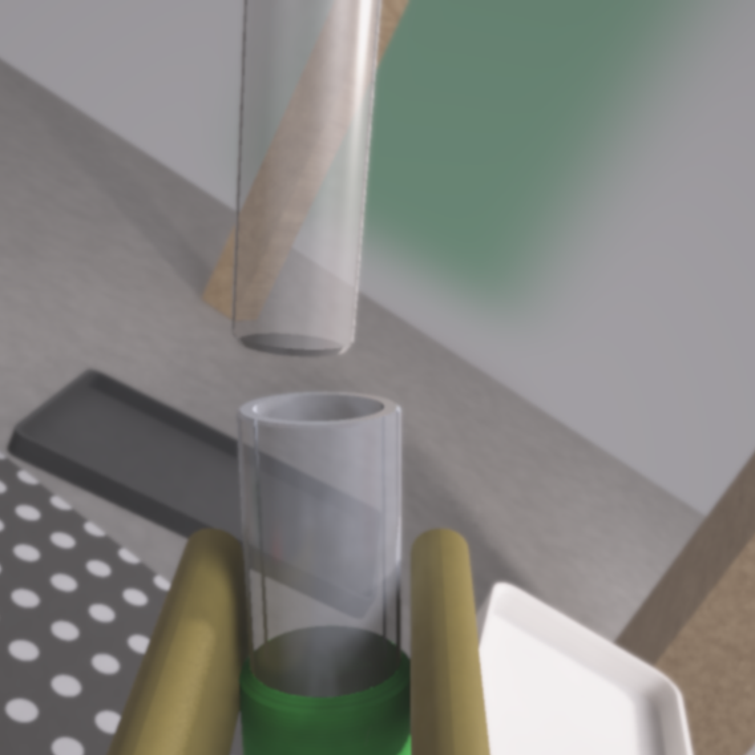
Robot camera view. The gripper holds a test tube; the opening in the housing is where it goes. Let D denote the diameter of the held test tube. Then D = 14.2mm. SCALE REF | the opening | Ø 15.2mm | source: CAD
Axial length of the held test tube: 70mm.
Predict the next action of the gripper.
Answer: Swing the test tube's rear end 5° left and 4° away from the camera, pivoting on its leading end. Shift the test tube 2.9 mm right and 3.7 mm towards the camera. Then push it straight in.
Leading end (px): [292, 344]
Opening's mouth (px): [319, 406]
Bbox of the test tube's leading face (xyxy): [237, 333, 346, 356]
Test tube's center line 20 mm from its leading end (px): [302, 165]
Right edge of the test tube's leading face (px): [346, 348]
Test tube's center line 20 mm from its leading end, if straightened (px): [286, 164]
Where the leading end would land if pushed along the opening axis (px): [294, 401]
